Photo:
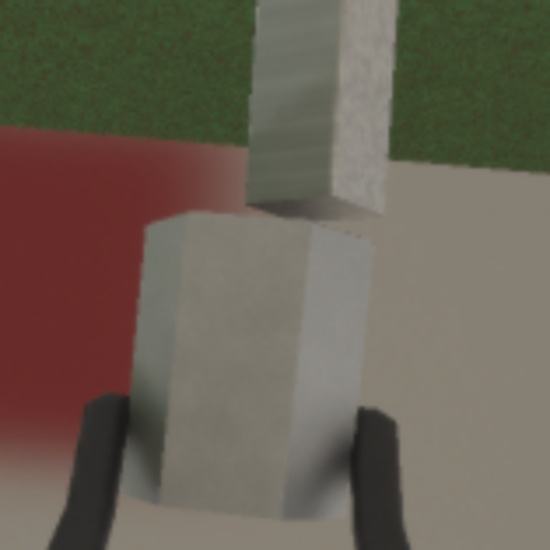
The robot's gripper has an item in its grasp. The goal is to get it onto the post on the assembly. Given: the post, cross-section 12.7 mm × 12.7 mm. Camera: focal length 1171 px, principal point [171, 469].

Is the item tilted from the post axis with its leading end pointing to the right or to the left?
right

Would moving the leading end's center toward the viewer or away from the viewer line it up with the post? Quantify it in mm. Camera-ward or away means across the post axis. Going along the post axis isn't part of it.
0.0 mm

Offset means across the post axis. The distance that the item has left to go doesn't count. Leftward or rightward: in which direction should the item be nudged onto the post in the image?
Rightward

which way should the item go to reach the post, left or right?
right

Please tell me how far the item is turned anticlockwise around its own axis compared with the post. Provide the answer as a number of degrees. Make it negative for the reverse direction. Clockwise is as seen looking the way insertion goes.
-29
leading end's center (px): [259, 232]
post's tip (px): [314, 210]
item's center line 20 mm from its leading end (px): [242, 397]
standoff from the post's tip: 3.0 mm
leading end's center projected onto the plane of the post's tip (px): [260, 208]
